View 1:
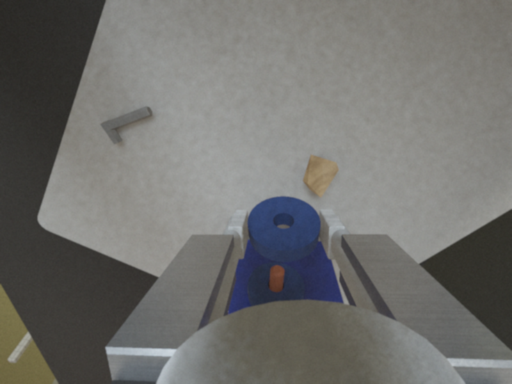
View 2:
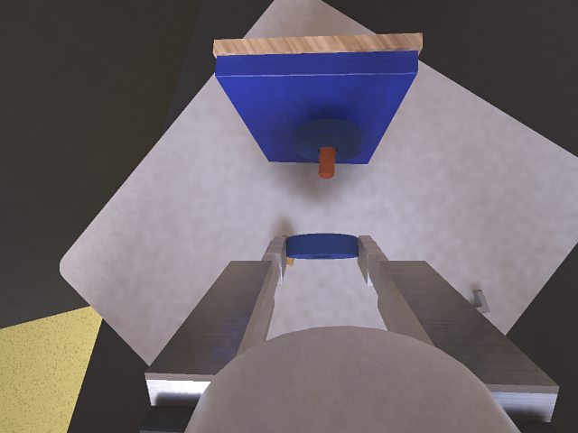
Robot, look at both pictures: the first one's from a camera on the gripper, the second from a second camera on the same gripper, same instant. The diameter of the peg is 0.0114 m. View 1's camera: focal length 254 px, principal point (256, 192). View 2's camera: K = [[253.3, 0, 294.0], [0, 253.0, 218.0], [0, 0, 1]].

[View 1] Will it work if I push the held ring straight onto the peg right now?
No. Tilt the held ring's back end 3° right and 7° to the far side, pivoting on its leading end. Move the held ring 1.5 mm left and 3.8 mm to the far side. Then push it straight on.
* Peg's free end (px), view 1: (277, 269)
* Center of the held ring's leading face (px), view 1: (283, 232)
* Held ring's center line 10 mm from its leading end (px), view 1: (283, 222)
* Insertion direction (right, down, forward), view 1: [-0.02, 0.83, 0.56]
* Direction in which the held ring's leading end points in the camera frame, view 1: [0.06, 0.75, 0.65]
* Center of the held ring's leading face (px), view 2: (321, 239)
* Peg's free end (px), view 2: (326, 177)
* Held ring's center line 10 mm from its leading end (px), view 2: (321, 253)
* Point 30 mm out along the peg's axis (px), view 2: (324, 218)
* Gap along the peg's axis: 44.5 mm
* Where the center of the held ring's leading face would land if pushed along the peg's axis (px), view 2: (324, 176)
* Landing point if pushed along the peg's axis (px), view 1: (279, 273)
